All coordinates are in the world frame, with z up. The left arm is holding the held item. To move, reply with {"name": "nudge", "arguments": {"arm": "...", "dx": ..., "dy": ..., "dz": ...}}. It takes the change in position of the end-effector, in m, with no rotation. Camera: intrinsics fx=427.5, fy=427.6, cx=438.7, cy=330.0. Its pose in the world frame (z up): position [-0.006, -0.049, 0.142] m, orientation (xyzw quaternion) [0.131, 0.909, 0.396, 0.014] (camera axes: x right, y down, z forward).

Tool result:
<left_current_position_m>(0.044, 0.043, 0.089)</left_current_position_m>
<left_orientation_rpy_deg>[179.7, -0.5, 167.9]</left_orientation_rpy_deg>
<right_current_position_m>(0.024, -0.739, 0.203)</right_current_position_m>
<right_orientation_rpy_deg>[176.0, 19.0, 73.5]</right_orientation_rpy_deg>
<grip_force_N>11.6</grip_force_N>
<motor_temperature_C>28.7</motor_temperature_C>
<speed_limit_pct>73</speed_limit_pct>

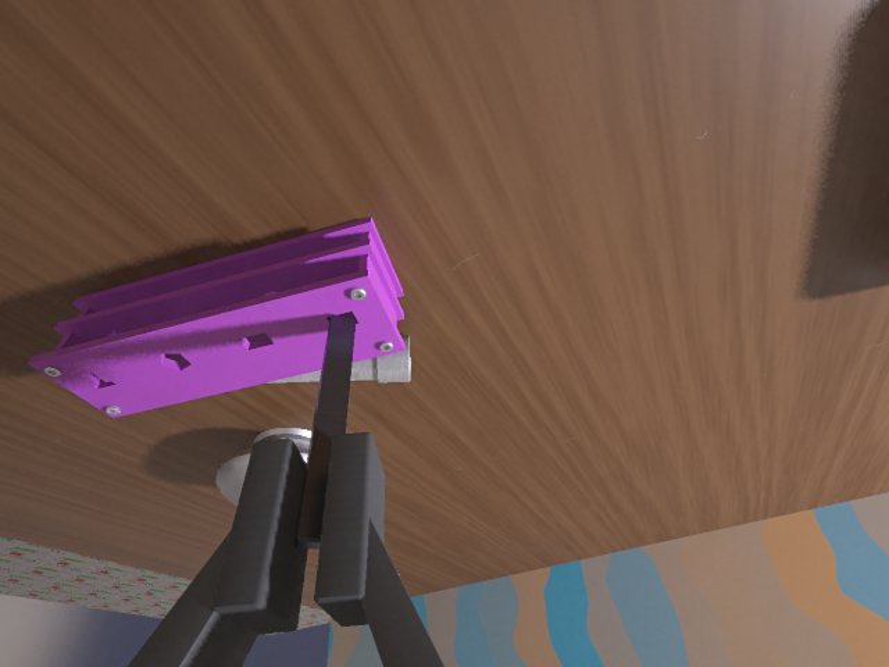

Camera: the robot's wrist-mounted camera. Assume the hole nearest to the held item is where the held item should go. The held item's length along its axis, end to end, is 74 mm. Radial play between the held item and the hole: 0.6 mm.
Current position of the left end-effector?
(0.044, 0.043, 0.089)
